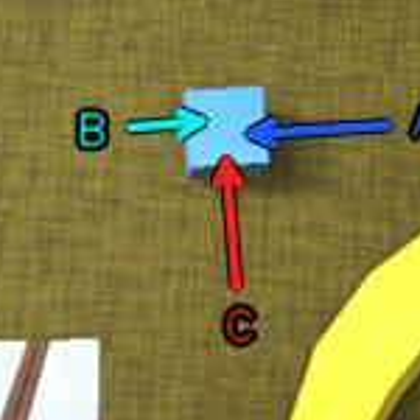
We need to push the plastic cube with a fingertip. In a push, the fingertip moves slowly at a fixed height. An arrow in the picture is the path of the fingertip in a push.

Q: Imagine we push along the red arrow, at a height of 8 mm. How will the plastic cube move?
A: It slides along with almost no turn.
